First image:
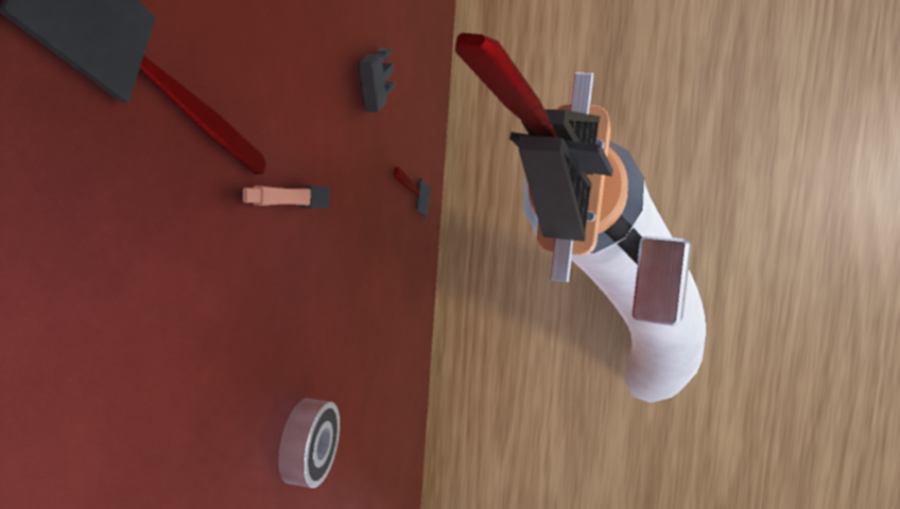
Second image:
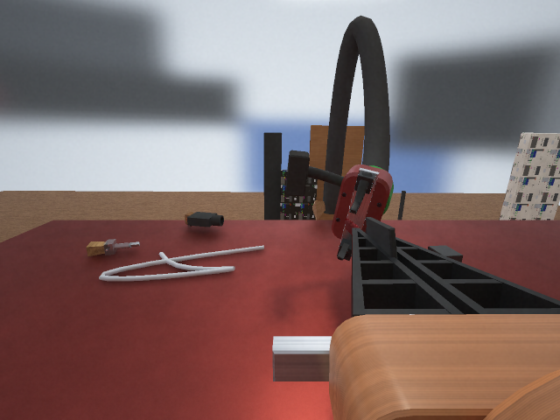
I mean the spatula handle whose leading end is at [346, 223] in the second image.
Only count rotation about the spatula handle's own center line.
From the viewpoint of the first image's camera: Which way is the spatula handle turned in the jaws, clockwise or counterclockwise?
Clockwise
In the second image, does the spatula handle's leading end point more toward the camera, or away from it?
Away
